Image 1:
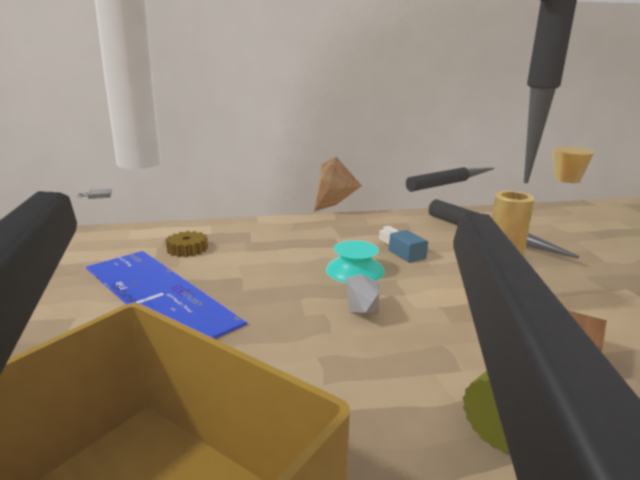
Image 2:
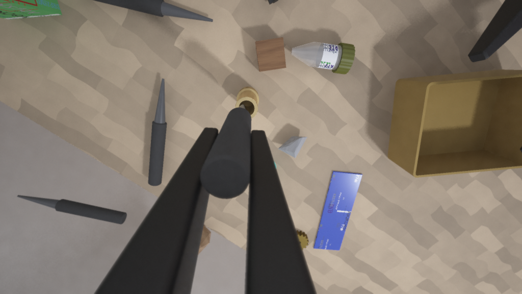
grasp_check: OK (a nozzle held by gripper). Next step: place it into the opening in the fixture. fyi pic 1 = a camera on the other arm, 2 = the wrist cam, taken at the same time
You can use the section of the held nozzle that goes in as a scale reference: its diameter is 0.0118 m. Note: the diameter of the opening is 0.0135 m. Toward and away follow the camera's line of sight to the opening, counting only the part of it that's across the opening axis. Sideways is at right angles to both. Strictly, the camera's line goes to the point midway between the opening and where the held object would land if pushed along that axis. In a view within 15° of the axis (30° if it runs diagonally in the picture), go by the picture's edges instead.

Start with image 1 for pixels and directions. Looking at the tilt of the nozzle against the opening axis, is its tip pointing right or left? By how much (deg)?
0 degrees
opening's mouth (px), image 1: x=514, y=195
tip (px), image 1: x=525, y=182
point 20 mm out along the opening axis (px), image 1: x=521, y=157
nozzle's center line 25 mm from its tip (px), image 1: x=534, y=133
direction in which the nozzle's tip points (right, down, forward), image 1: [-0.02, 0.92, 0.39]
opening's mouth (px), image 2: x=246, y=108
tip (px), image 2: x=242, y=105
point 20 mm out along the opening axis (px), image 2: x=245, y=113
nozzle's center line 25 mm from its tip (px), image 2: x=241, y=112
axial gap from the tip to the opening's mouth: 0.7 cm
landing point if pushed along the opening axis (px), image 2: x=242, y=104
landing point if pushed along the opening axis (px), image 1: x=523, y=195
